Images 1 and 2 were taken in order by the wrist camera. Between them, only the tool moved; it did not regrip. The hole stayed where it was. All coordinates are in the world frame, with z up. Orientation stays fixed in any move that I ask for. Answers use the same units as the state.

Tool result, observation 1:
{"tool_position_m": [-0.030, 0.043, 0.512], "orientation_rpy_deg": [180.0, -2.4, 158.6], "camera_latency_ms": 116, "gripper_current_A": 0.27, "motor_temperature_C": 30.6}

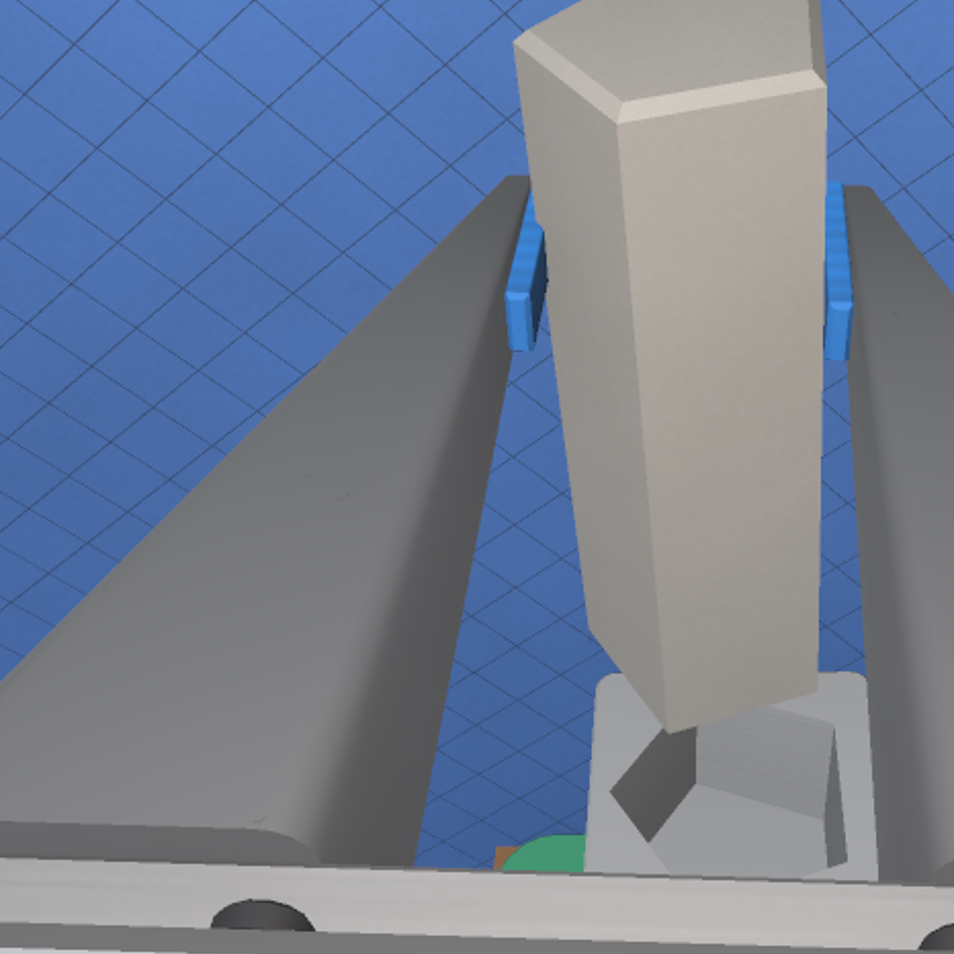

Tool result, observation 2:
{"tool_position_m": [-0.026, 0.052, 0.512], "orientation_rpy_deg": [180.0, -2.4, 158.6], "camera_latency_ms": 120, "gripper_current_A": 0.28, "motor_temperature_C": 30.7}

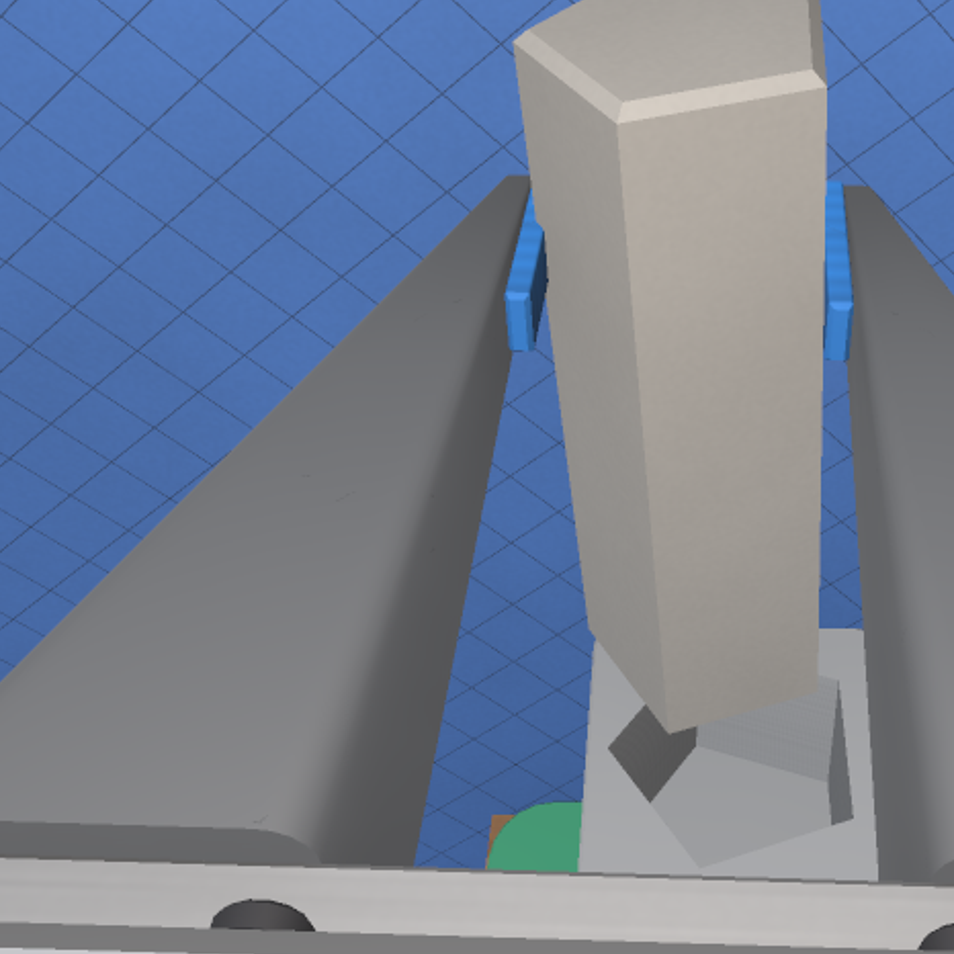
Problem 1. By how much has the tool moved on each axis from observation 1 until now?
[0.004, 0.009, 0.000]
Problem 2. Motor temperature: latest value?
30.7 C
